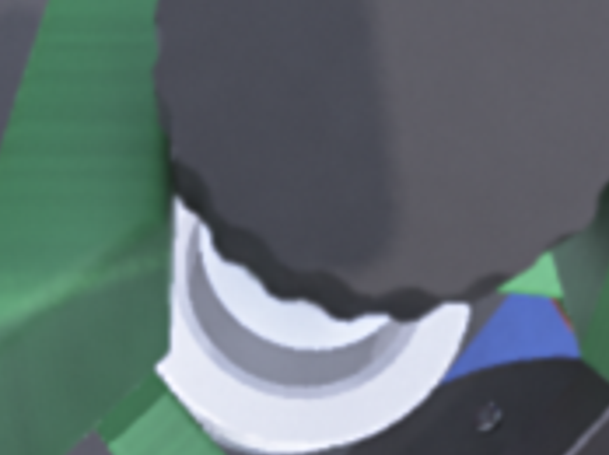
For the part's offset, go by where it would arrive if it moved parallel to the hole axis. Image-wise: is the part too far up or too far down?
Too far up
